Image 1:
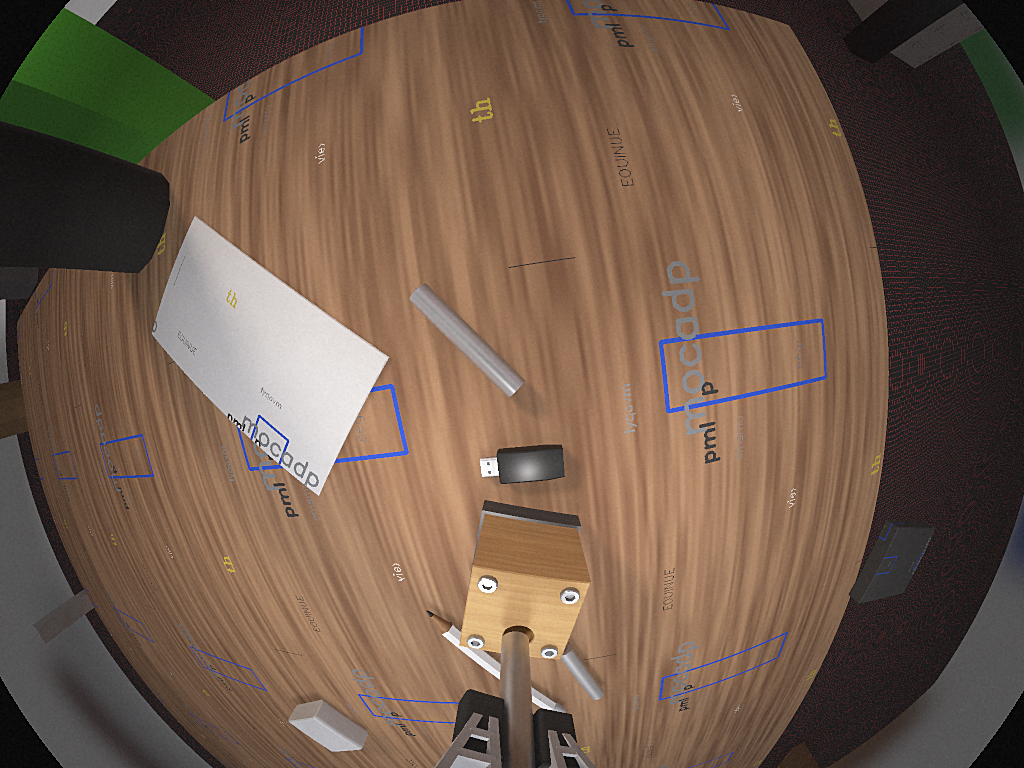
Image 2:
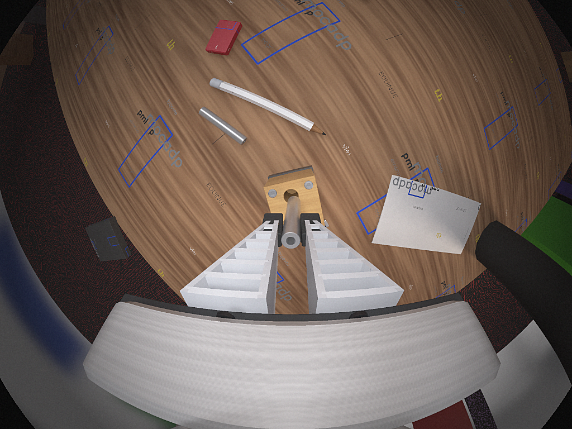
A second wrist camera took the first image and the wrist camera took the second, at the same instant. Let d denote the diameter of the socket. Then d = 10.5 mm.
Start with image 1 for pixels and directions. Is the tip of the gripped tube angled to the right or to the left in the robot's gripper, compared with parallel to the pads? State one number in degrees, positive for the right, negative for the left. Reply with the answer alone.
-2.4

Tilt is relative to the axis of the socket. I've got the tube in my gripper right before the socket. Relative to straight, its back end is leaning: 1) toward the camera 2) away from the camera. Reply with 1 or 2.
1

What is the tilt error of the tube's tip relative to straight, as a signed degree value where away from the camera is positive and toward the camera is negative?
+2.1°

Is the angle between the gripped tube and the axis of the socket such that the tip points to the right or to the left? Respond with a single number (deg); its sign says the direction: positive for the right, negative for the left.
-1.8

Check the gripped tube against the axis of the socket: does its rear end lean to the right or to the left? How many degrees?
right, 1.8 degrees

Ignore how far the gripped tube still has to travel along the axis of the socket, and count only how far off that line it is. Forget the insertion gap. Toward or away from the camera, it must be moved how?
Away from the camera

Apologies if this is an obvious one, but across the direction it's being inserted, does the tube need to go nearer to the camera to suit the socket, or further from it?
further

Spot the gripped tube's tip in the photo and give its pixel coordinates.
[515, 640]

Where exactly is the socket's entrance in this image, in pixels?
[518, 636]

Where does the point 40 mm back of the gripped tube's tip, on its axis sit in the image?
[515, 741]

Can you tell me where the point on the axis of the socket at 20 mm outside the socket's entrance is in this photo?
[517, 680]

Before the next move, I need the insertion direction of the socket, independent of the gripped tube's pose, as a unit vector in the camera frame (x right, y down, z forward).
[0.03, -0.14, 0.99]

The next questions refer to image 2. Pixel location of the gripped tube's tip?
[294, 202]

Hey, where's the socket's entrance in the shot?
[291, 196]

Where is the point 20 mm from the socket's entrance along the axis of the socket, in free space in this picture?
[290, 205]

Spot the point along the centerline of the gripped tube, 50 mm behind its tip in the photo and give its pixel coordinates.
[290, 239]

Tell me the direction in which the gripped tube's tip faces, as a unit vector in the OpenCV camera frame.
[0.06, -0.41, 0.91]

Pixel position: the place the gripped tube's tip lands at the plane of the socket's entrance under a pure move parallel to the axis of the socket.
[294, 199]

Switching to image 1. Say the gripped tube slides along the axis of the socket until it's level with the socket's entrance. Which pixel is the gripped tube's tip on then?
[515, 630]

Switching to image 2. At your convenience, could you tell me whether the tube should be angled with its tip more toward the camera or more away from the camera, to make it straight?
Away

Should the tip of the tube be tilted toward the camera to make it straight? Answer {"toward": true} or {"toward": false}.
{"toward": false}
